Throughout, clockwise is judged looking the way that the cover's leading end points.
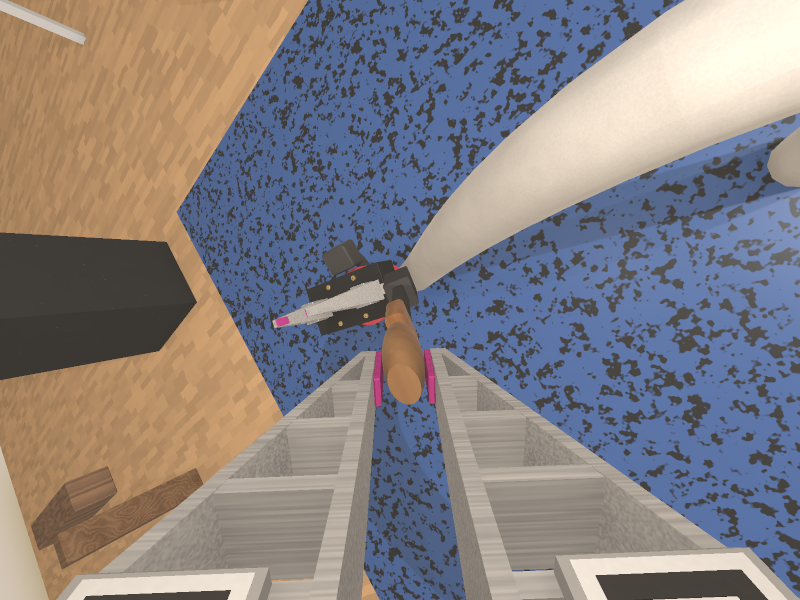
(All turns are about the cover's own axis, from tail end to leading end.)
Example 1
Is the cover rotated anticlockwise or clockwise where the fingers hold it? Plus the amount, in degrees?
Anticlockwise, 20 degrees
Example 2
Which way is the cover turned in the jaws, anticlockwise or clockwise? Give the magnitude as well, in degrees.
Anticlockwise, 20 degrees
